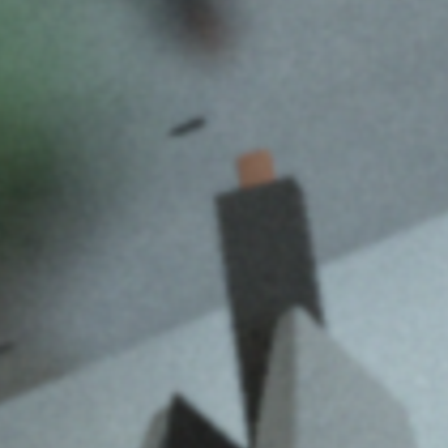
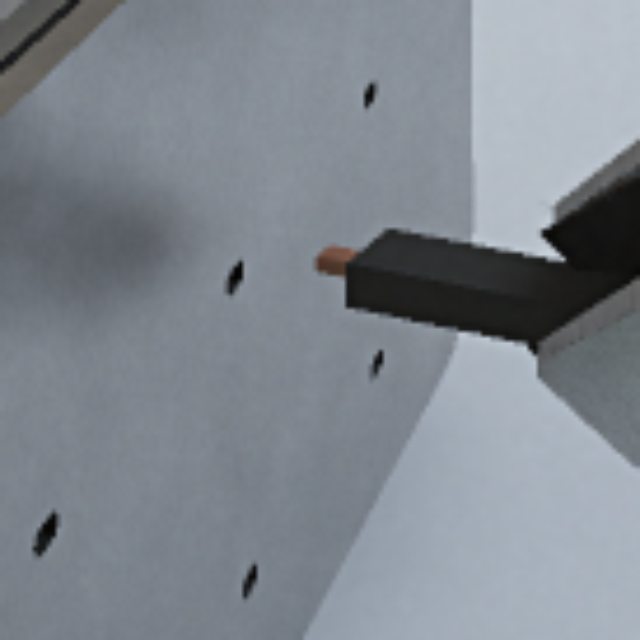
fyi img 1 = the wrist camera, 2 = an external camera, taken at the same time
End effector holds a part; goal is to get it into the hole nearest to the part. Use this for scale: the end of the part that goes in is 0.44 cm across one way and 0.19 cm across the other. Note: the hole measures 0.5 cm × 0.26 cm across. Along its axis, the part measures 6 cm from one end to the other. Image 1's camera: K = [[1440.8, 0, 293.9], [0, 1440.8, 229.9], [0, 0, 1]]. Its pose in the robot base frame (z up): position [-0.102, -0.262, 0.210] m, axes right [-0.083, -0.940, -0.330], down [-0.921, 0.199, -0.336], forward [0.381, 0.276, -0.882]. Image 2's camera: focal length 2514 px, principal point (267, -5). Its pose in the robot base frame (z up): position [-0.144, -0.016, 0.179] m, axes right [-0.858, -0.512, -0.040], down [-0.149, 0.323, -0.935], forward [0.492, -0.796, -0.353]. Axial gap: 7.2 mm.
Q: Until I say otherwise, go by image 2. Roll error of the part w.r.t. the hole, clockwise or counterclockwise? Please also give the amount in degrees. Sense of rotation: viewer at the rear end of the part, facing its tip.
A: Hard to tell from this view: somewhere between 23° clockwise and 6° counterclockwise. A closer look or another angle would help.
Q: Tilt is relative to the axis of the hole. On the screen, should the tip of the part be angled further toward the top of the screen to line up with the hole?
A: No
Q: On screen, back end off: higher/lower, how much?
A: Lower, 4°
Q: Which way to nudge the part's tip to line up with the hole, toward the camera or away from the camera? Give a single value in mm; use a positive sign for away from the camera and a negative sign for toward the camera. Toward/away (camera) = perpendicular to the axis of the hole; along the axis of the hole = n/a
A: -5.9
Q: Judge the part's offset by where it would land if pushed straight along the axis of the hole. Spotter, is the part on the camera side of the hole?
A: No
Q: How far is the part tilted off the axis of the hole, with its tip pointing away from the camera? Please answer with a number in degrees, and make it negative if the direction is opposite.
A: 8
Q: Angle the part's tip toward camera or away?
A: toward
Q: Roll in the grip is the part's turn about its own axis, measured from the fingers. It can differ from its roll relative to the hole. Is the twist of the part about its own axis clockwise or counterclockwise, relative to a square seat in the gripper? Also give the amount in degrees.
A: Can't tell exactly from this view: probably between 39° clockwise and 10° clockwise. A closer look or another angle would help.
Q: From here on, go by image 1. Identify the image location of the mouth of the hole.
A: (188, 127)
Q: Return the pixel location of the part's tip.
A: (253, 155)
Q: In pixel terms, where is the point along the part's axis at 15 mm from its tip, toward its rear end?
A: (270, 271)
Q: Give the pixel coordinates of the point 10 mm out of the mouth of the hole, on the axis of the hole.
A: (209, 197)
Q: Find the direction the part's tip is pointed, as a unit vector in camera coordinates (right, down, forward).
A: [-0.14, -0.91, 0.40]
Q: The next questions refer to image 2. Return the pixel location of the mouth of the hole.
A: (234, 278)
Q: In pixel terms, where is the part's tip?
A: (323, 258)
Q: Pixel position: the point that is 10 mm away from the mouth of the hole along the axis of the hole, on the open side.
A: (331, 289)
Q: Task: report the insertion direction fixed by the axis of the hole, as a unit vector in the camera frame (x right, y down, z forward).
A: [-0.95, -0.08, 0.31]
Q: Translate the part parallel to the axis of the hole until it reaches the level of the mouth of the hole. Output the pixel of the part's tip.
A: (256, 250)
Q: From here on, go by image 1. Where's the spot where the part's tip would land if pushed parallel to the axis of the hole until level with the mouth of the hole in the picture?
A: (237, 105)
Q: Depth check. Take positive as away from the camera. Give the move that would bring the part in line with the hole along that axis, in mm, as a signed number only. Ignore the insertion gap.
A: +1.4
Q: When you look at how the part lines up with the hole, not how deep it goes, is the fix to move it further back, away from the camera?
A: Yes
